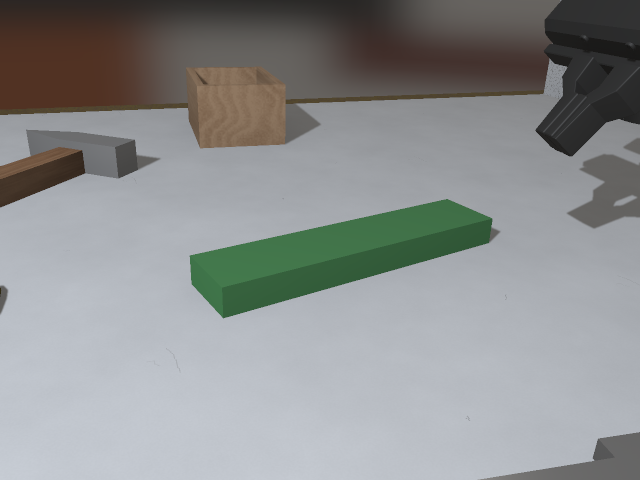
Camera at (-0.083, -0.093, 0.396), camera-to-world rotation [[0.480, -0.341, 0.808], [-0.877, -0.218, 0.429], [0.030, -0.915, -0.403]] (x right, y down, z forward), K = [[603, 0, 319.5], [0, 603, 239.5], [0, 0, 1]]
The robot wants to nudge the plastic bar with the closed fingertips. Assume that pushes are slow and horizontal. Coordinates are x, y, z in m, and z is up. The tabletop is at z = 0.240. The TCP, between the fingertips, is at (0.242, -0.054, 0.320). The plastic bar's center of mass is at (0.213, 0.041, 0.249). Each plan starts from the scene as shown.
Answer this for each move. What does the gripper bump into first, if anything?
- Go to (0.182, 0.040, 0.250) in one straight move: The plastic bar
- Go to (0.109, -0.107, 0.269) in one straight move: Nothing
